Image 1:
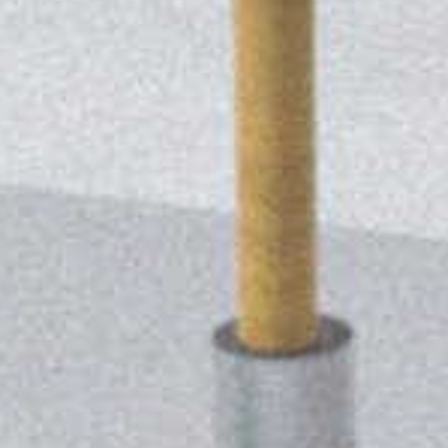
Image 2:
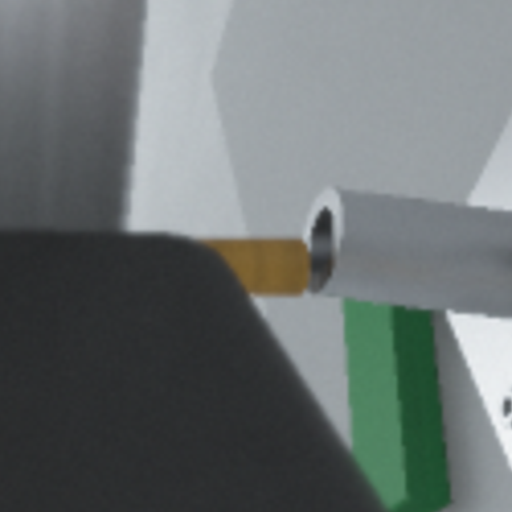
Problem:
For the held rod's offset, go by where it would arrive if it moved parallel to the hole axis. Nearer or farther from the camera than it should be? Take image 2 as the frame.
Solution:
farther

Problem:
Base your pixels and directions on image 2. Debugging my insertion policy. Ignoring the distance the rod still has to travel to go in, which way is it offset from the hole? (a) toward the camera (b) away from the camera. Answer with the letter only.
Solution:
b

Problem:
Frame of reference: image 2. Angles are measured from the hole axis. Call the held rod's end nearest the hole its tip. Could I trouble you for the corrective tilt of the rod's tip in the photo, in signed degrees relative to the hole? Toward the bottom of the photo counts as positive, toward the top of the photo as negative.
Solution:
+7°

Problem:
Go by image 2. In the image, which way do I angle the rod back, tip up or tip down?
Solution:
Tip down

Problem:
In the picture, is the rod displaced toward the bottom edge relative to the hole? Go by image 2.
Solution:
Yes

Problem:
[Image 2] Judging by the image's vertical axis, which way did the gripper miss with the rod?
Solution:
Down

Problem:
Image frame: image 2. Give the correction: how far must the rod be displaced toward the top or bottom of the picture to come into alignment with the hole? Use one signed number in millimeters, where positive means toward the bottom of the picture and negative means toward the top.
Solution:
-3 mm
